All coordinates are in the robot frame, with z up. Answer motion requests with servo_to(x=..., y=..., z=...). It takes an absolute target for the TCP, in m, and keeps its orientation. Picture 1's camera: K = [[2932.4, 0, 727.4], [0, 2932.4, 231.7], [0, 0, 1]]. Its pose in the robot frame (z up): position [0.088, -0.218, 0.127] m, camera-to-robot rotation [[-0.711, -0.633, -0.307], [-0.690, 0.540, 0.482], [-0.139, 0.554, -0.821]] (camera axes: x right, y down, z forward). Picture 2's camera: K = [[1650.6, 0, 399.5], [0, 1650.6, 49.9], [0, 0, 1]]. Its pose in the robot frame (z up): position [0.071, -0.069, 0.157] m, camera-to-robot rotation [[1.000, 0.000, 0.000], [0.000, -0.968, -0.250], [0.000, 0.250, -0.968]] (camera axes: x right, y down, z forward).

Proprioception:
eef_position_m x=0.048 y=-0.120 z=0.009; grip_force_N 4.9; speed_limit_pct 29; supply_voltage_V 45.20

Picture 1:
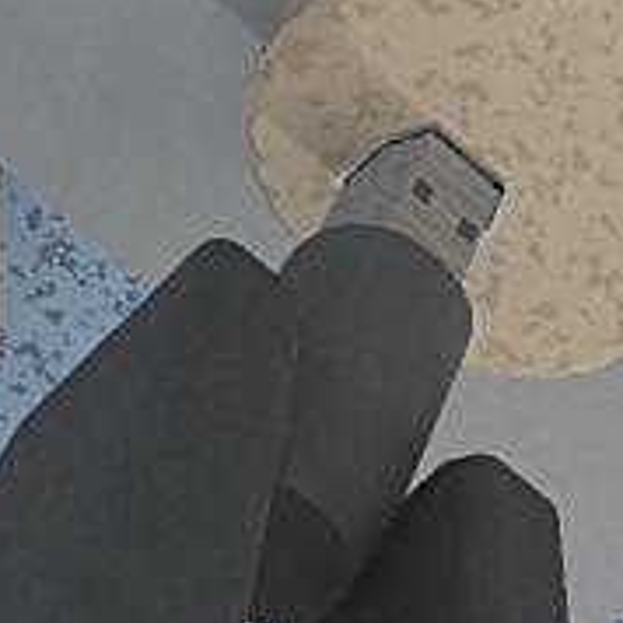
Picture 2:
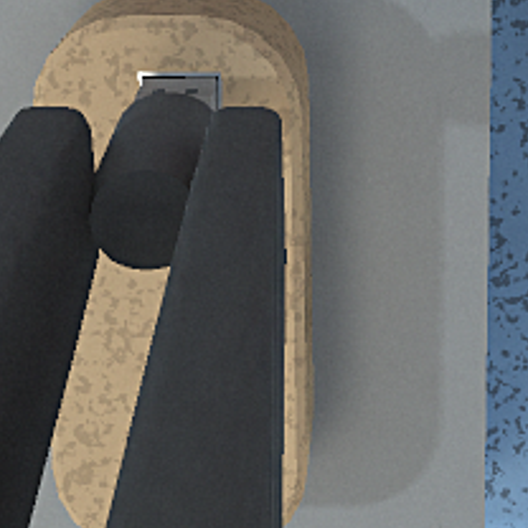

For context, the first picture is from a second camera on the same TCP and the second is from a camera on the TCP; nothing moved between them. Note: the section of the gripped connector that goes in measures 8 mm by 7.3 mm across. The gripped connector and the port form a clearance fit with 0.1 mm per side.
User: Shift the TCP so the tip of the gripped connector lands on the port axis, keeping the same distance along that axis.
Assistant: servo_to(x=0.048, y=-0.120, z=0.009)
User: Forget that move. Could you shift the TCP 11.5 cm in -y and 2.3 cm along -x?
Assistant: servo_to(x=0.025, y=-0.235, z=0.009)
